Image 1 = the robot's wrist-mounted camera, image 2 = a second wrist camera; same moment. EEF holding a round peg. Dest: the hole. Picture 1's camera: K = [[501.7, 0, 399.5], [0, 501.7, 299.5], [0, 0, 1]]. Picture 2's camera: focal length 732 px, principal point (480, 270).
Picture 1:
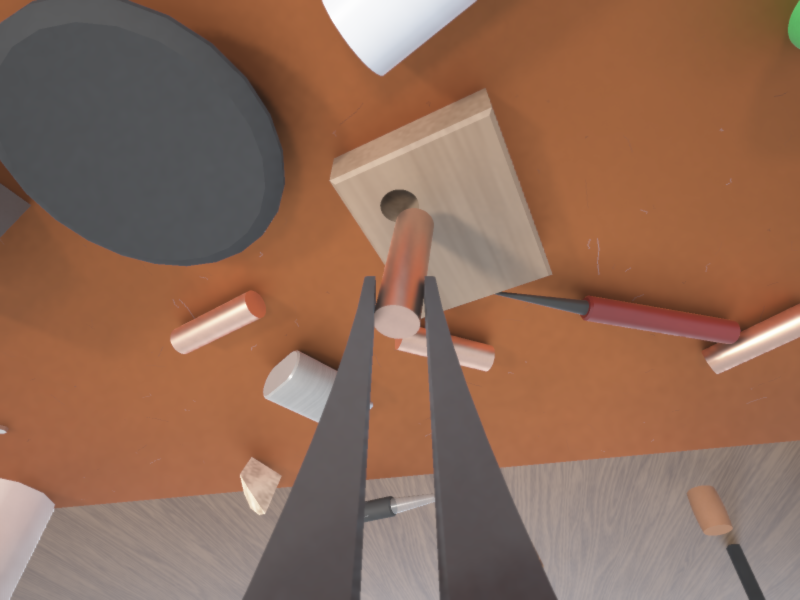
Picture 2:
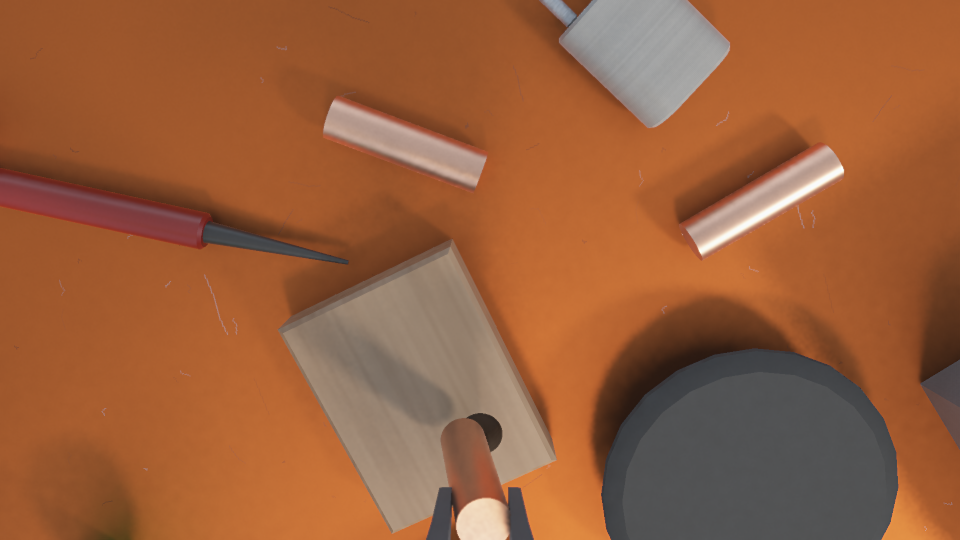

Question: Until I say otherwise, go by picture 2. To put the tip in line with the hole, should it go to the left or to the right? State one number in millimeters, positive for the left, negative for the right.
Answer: -5.4
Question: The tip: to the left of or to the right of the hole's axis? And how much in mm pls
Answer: left, 5.4 mm
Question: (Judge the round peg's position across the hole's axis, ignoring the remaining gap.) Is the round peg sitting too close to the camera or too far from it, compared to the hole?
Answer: Too close
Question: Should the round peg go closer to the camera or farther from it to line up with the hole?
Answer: Farther
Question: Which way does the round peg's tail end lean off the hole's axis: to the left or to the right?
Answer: right
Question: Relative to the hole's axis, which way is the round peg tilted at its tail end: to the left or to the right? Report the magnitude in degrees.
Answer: right, 7°
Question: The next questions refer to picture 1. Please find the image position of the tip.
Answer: (414, 224)
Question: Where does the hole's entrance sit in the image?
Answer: (399, 206)
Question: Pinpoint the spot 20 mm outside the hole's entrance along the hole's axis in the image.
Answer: (399, 239)
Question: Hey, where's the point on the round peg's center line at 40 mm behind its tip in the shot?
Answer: (399, 302)
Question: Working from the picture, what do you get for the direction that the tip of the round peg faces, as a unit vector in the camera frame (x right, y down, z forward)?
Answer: [0.13, -0.68, 0.72]
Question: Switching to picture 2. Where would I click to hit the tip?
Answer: (462, 438)
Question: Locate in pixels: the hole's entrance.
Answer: (480, 433)
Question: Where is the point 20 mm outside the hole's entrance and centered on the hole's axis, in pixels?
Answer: (480, 462)
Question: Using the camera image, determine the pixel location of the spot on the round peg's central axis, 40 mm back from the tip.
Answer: (480, 506)
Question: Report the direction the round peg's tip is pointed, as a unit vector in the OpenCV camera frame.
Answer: [-0.13, -0.20, 0.97]
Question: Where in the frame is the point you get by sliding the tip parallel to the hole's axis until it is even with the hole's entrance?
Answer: (463, 427)
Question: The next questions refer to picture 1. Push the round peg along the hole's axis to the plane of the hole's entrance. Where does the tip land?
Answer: (414, 211)
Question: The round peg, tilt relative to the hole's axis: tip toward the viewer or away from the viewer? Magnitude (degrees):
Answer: 0°
